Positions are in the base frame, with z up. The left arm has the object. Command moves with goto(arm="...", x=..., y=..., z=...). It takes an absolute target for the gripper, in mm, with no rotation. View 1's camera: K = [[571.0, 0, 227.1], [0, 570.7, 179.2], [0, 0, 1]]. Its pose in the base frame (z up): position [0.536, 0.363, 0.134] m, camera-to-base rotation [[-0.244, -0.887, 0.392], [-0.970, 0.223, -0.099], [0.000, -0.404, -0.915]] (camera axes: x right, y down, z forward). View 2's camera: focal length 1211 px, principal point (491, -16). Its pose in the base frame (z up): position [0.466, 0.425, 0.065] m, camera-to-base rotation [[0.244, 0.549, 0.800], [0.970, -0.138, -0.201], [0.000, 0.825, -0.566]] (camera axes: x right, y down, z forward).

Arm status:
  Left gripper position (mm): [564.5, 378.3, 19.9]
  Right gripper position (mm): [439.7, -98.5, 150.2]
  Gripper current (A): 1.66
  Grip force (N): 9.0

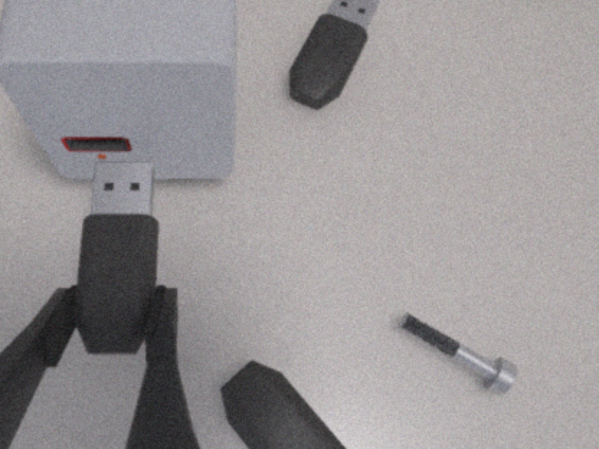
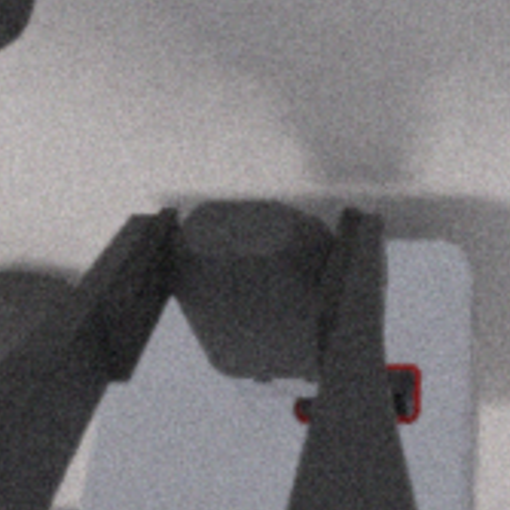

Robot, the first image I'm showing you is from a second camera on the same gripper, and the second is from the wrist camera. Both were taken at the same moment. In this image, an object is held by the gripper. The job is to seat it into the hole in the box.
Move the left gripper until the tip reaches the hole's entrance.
goto(arm="left", x=570.7, y=383.3, z=20.3)
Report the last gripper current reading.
1.66 A
